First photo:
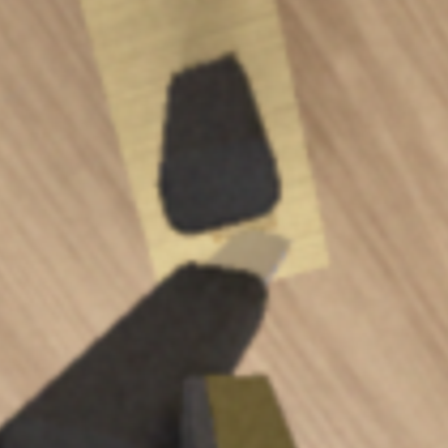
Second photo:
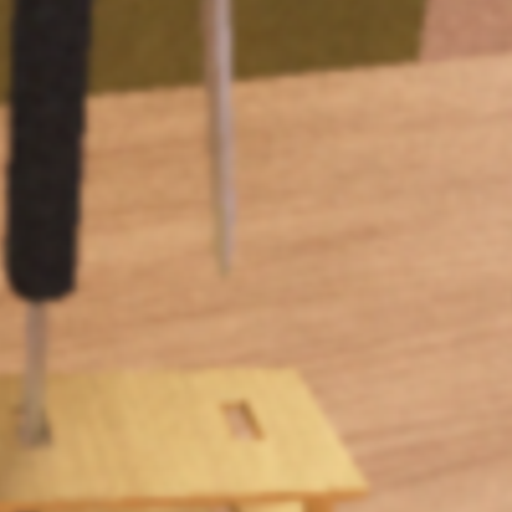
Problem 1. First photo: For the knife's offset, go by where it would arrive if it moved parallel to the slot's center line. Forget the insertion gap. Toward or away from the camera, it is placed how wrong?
Too much toward the camera
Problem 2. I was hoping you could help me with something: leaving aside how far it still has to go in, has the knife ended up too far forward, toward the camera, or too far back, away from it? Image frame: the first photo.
forward
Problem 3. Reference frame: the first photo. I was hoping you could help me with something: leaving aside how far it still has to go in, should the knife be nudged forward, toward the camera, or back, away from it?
back
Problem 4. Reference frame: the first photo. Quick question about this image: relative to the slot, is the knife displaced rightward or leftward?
It's displaced rightward.
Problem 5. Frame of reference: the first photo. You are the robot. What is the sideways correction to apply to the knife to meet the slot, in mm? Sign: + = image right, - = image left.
-4.8 mm
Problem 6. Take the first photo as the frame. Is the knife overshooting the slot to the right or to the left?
right
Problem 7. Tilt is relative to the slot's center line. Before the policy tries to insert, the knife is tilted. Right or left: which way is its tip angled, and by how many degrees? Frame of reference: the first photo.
Right, 9 degrees
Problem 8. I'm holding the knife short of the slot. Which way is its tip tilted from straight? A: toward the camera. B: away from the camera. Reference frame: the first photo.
B
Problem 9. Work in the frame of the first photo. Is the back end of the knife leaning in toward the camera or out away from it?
toward
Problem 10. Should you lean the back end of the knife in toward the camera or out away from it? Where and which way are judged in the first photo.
away
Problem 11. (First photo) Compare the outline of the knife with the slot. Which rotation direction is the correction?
Counterclockwise
